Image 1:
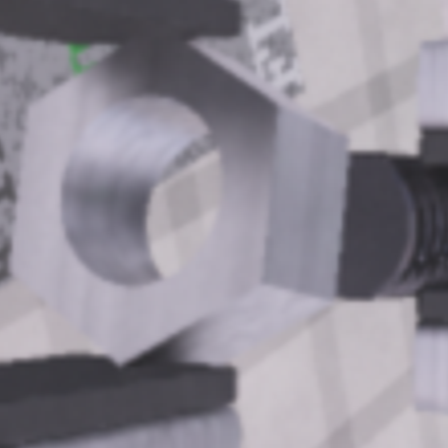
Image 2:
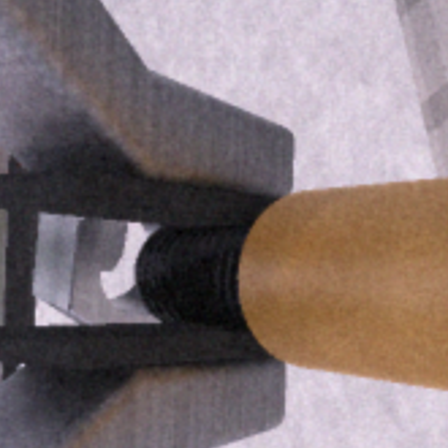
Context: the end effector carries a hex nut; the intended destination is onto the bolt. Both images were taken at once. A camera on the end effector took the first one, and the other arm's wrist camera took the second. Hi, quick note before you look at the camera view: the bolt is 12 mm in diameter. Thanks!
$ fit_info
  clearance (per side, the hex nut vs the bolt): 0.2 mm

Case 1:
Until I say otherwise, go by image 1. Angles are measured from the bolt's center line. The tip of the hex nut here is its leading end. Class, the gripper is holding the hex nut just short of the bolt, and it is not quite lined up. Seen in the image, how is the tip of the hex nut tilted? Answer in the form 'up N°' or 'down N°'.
down 9°
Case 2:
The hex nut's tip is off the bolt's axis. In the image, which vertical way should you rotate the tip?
Up
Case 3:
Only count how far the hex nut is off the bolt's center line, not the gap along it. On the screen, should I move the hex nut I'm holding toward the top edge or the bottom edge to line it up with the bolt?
bottom
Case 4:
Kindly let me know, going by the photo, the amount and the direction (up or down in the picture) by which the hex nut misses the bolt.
Up, 1 mm
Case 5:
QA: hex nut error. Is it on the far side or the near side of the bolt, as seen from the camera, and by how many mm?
Far side, 2 mm
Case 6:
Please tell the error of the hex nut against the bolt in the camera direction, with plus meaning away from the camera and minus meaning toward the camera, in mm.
+2 mm
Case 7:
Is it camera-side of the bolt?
No.
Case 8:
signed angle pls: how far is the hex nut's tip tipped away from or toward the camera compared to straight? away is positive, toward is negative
+5°
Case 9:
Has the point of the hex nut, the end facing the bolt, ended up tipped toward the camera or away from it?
Away from it
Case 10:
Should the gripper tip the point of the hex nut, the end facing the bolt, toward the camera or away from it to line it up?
Toward the camera
